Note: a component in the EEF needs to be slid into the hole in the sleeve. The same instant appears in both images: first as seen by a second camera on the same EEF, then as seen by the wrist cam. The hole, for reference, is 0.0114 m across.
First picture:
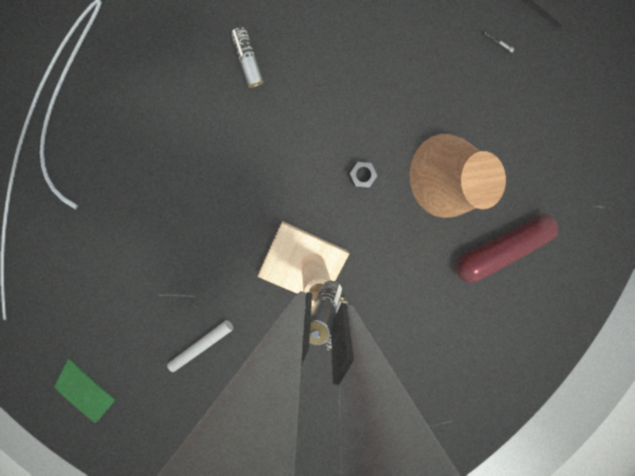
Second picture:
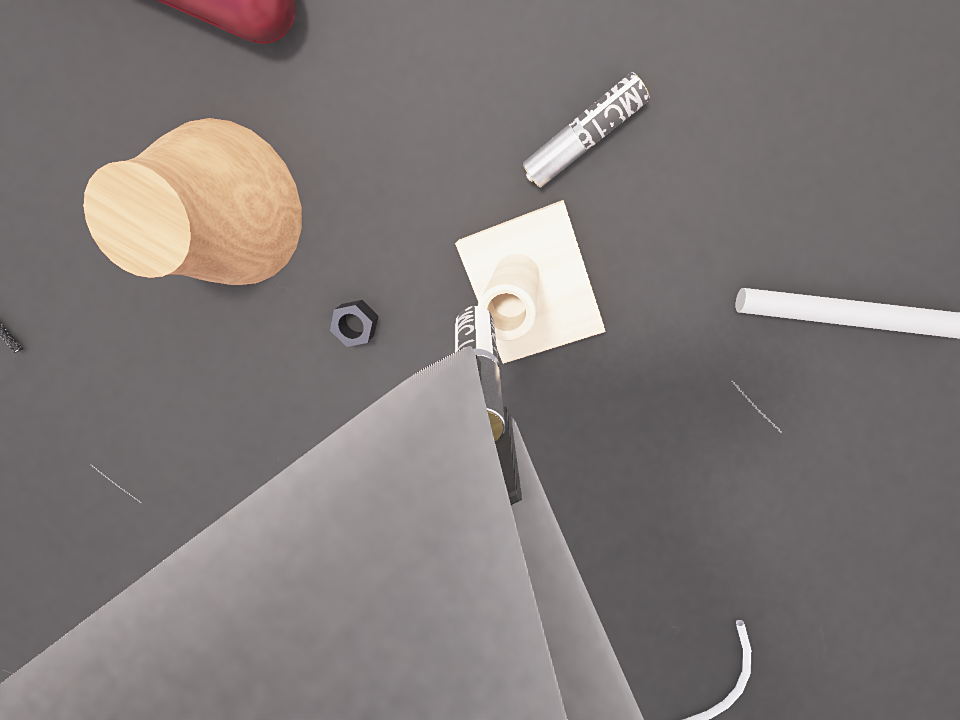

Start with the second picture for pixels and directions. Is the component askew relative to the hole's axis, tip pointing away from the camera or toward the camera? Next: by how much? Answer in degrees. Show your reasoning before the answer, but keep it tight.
If it were straight, the component would be seen about 20° from end-on
It's seen about 29° from end-on
Its rear end leans 29 - 20 = 9° away from the camera, so its tip points toward the camera
=> toward, 9 degrees
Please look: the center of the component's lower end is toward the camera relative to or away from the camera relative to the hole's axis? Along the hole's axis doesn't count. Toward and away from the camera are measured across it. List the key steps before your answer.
The second picture: tip at x=474, y=322, hole at x=506, y=313
The first picture: tip at x=331, y=290, hole at x=319, y=293
Let g be the gap along the axis, d the offset away from the second picture's camera, and s the offset to the right in the second picture
s ≈ -7.2 mm
In the second picture it looks 4.7 mm out along the axis: 0.3 g + 0.95 d + 0.08 s = 4.7
In the first picture it looks -0.6 mm out along the axis: 0.43 g - 0.88 d + 0.2 s = -0.6
Solving: g = 8.1 mm, d = 3.0 mm
=> away
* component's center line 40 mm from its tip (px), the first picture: x=317, y=328
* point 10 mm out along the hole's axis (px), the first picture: x=320, y=302
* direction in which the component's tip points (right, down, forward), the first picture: [0.17, -0.20, 0.96]
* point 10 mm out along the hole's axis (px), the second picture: x=502, y=324
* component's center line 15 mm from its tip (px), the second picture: x=476, y=352
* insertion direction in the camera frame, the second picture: [0.13, -0.37, 0.92]
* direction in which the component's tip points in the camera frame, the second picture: [-0.03, -0.55, 0.83]
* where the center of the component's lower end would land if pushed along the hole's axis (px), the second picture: x=478, y=314
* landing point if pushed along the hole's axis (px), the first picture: x=329, y=283
